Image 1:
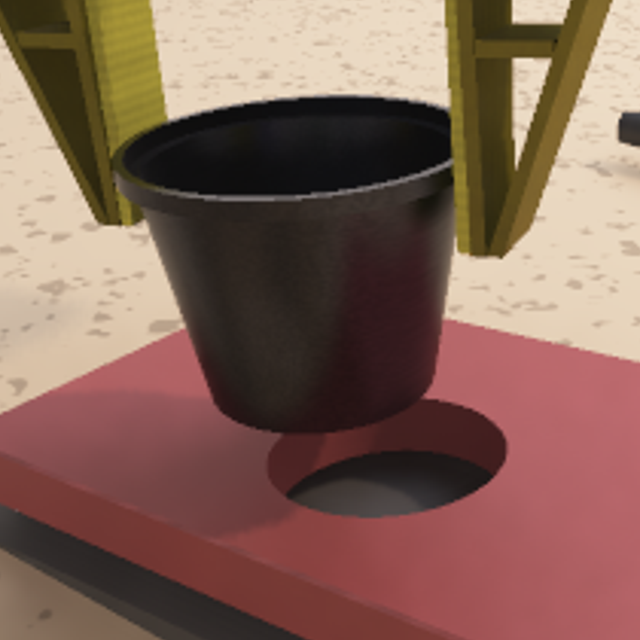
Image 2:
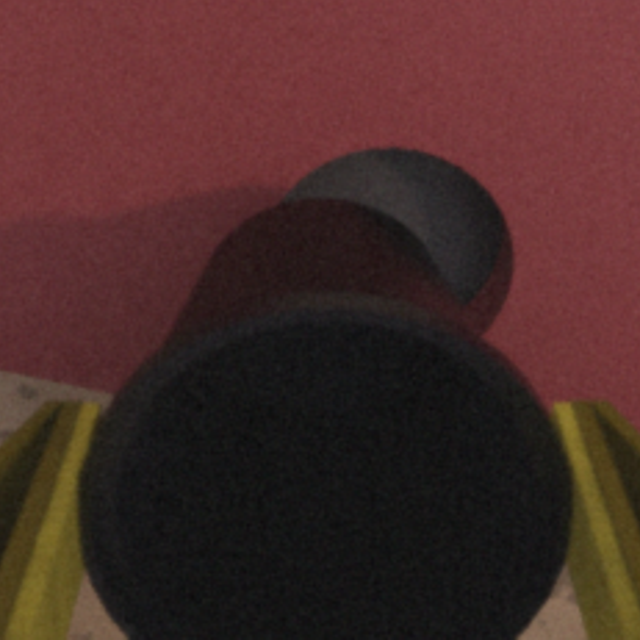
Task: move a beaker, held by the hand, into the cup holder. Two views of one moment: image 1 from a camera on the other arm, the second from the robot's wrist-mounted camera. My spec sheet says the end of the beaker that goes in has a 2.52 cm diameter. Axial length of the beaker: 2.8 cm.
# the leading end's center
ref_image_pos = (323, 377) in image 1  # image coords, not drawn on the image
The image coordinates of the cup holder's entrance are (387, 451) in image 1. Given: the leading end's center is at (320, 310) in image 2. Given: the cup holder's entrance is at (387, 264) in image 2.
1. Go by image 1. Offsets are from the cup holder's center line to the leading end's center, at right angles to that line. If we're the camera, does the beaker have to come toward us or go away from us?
toward us
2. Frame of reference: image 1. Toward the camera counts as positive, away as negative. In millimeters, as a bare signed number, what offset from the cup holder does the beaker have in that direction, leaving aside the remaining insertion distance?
-3
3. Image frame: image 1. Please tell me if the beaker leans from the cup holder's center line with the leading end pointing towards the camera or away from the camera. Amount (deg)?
Away, 2°
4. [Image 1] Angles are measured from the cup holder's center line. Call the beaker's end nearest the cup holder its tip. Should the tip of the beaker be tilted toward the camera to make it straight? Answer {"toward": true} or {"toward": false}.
{"toward": true}
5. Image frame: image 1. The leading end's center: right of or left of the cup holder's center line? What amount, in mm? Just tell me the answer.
Left, 6 mm
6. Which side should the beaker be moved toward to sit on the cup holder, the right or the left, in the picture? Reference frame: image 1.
right
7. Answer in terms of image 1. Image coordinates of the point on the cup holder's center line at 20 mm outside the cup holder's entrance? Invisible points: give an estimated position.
(374, 288)
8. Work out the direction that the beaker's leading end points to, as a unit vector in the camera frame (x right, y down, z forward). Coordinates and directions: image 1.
[0.04, 0.91, 0.41]
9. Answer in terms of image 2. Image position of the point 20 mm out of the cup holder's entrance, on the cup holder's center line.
(399, 379)
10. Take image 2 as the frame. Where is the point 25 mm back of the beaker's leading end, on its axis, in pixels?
(325, 498)
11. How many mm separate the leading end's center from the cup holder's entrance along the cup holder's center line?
9 mm
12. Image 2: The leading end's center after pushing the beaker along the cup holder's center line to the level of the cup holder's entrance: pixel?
(321, 266)
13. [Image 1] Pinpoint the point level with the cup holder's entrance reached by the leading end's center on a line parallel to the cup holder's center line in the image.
(330, 443)
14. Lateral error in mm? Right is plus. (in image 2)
-7 mm
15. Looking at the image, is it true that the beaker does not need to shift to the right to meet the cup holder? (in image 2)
No
